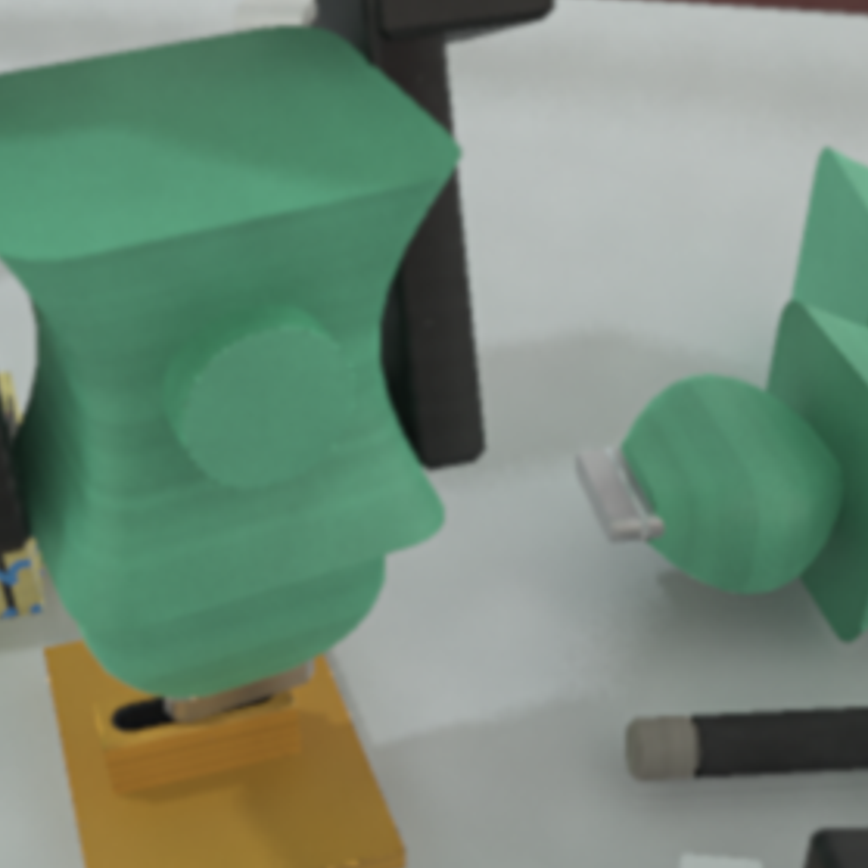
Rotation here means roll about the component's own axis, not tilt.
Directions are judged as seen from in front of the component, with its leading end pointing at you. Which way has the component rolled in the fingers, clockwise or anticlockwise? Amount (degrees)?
clockwise, 8°

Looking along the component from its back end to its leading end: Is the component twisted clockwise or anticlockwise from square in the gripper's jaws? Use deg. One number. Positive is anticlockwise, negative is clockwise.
8

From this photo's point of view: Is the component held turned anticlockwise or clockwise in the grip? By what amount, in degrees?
anticlockwise, 8°
